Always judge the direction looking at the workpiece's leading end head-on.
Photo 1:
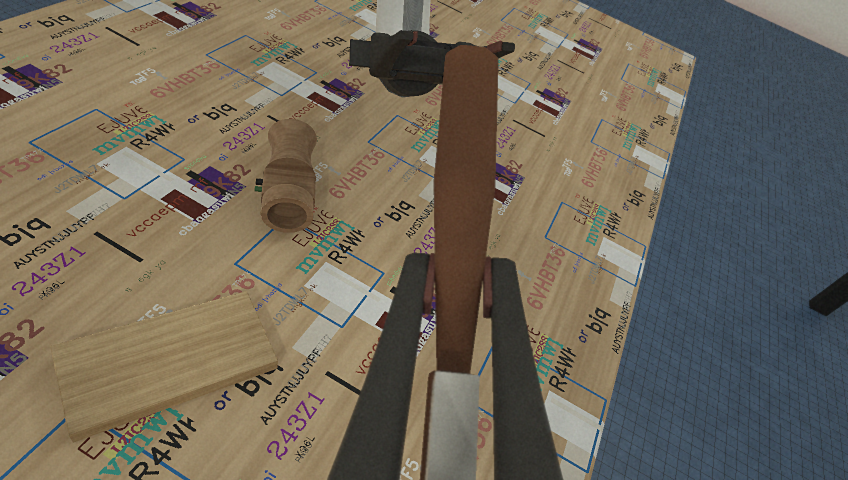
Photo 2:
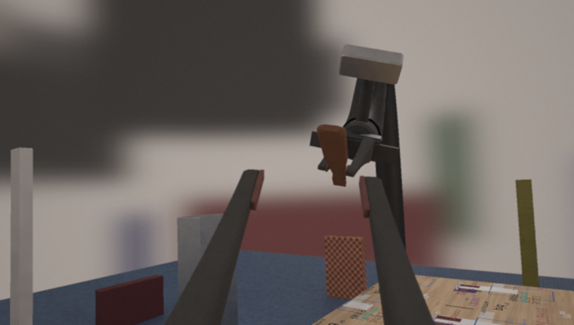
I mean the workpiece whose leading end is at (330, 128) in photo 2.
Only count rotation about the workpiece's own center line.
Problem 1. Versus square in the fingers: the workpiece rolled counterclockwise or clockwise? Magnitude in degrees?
counterclockwise, 5 deg
